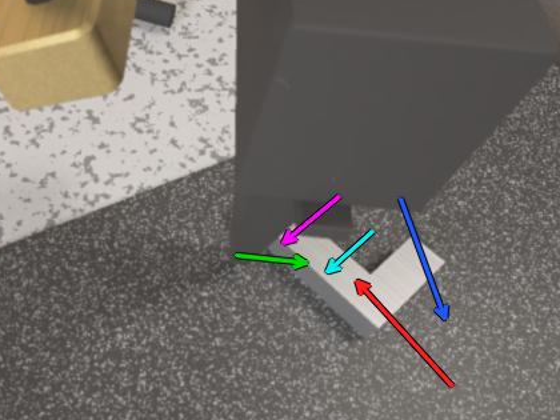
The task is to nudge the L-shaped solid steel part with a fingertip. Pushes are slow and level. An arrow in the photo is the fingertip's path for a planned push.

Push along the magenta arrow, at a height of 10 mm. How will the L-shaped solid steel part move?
It slides, and turns counterclockwise by about 25° (seen from above).
